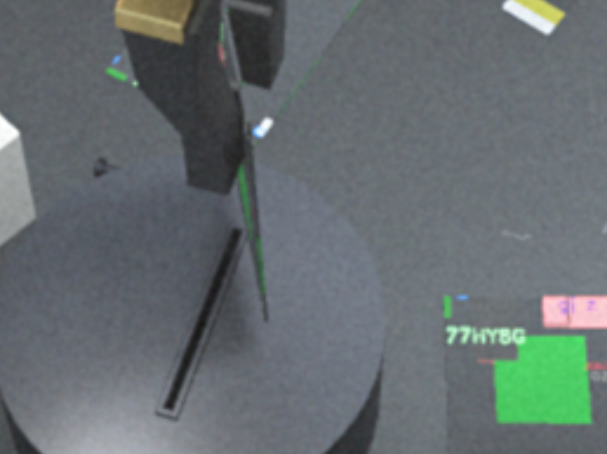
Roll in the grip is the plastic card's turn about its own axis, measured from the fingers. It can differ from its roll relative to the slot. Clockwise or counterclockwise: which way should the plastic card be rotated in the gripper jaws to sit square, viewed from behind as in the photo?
Clockwise
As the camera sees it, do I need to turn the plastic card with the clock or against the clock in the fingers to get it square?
with
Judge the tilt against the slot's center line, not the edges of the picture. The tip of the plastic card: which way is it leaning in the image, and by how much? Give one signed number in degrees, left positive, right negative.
-2°
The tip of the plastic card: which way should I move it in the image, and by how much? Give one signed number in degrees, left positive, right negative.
2°
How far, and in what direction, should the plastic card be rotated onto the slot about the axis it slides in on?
28 degrees clockwise
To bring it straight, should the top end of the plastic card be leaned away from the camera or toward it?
Lean it 3 degrees toward the camera.
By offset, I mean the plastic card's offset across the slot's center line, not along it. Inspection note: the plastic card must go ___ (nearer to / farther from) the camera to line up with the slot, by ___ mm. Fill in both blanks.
Nearer to, 19 mm
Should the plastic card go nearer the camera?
Yes
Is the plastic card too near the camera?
No
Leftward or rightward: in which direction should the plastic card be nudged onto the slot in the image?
Leftward
